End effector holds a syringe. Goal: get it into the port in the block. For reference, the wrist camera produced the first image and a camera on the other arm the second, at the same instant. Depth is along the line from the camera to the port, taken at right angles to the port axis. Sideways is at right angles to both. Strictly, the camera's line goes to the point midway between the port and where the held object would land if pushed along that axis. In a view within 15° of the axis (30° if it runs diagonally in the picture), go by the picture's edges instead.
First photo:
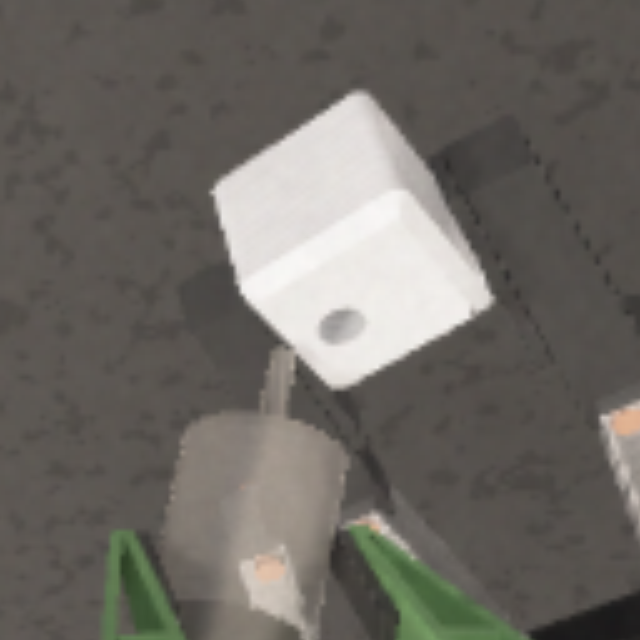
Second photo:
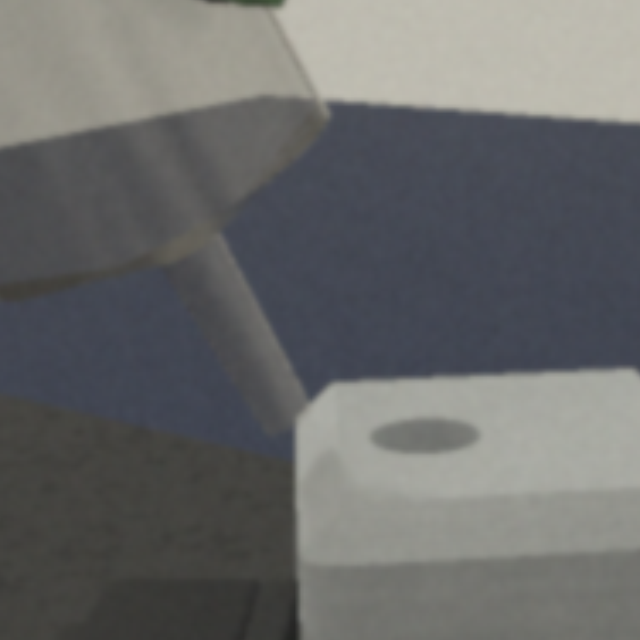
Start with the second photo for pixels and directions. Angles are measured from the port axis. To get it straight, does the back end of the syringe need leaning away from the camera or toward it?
Away from the camera

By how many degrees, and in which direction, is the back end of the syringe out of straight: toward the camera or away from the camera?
4.5°, toward the camera

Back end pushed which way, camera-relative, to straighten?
Away from the camera.

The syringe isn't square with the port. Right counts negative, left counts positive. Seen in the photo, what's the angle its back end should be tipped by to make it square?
-25.7°

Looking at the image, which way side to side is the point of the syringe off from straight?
Right

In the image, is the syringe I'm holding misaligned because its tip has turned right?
Yes

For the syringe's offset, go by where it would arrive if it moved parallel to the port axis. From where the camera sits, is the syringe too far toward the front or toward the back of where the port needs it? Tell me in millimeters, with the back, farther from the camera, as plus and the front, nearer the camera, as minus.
+1 mm

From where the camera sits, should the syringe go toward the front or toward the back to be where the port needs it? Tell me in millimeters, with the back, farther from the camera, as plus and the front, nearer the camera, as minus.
-1 mm

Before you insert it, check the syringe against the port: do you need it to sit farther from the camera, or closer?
Closer

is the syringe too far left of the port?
yes
